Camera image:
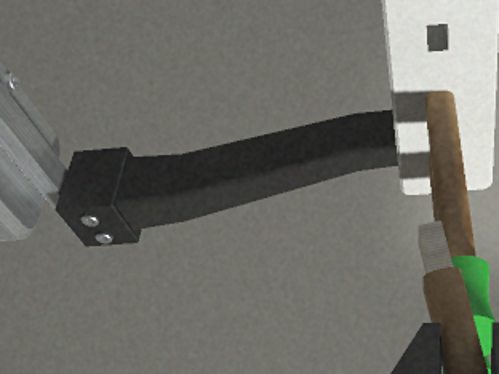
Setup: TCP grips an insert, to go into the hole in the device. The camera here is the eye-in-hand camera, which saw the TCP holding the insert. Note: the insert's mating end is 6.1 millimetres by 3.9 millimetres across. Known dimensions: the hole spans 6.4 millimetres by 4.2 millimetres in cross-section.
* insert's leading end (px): (429, 231)
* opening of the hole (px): (437, 38)
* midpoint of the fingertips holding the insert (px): (466, 347)
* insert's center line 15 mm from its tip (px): (450, 313)
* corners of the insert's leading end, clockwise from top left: (417, 224), (441, 220), (440, 237), (417, 242)
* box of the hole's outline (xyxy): [426, 23, 448, 51]
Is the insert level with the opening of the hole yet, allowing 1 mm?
no
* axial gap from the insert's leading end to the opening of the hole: 46.6 mm
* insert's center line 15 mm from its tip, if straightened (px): (436, 307)
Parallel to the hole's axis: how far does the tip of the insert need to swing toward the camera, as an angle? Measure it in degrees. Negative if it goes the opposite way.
-11
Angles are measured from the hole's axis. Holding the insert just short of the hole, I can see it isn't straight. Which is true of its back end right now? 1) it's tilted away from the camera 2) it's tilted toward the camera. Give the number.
1
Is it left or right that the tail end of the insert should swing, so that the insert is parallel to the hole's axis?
left
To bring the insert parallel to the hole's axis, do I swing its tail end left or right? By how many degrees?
left, 8 deg
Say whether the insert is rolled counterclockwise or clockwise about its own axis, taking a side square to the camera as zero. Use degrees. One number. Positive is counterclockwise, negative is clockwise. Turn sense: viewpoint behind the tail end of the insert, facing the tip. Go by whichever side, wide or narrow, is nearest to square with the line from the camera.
-7
